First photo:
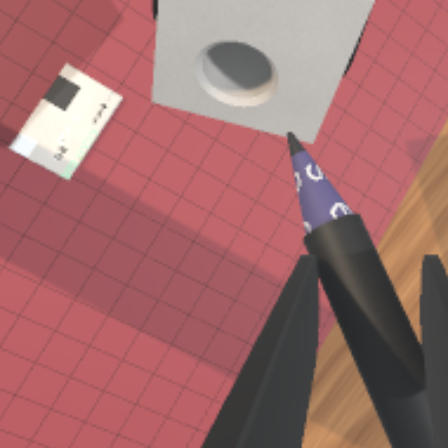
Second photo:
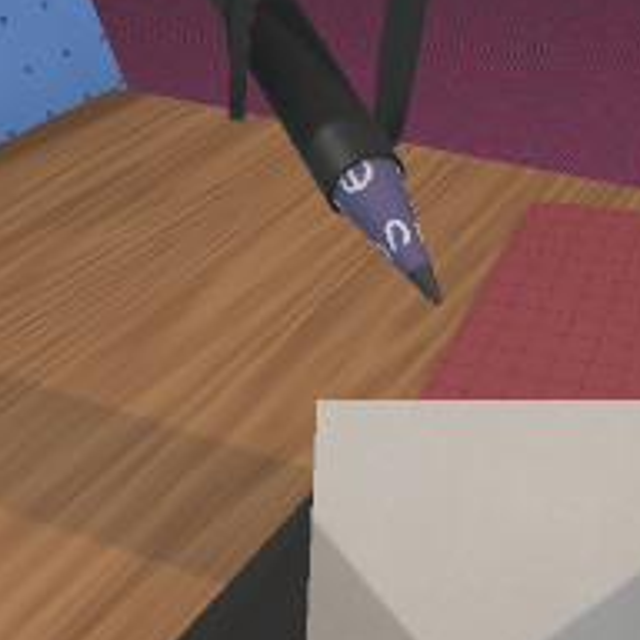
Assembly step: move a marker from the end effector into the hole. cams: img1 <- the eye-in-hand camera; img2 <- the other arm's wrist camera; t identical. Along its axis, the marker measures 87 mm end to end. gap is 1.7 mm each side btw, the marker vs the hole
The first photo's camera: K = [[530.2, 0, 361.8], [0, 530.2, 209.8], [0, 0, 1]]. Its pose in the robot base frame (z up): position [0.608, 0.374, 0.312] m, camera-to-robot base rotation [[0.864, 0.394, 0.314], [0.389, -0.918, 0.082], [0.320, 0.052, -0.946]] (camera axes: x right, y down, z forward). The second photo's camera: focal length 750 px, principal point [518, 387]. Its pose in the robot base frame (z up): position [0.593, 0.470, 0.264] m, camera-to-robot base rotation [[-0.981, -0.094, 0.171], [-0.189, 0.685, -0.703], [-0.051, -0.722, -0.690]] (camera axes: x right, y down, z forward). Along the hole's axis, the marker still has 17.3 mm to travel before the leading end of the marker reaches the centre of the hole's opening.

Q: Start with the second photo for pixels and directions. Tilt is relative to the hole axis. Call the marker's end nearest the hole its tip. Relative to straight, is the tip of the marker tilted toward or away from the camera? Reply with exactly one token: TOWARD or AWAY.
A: TOWARD

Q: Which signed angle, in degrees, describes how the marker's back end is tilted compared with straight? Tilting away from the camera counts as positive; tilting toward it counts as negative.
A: +12°

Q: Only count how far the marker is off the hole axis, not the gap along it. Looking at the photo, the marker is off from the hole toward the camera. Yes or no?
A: Yes

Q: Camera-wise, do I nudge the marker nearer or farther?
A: farther

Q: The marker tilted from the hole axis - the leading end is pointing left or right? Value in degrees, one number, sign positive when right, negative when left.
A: 30

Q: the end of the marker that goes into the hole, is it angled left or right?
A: right

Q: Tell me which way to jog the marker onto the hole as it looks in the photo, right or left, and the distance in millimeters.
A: Right, 12.9 millimeters
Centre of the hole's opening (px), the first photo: [236, 75]
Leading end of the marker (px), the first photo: [289, 133]
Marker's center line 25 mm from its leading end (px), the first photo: [337, 240]
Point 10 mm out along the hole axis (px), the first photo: [229, 106]
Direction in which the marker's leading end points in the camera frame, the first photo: [-0.41, -0.88, 0.24]
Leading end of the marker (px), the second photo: [438, 302]
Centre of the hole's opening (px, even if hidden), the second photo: [531, 430]
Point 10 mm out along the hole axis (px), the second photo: [531, 360]
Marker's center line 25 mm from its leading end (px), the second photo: [358, 172]
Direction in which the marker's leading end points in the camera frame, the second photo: [0.51, 0.81, -0.30]
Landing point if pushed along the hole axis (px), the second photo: [436, 427]
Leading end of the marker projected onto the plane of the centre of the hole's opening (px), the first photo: [296, 78]
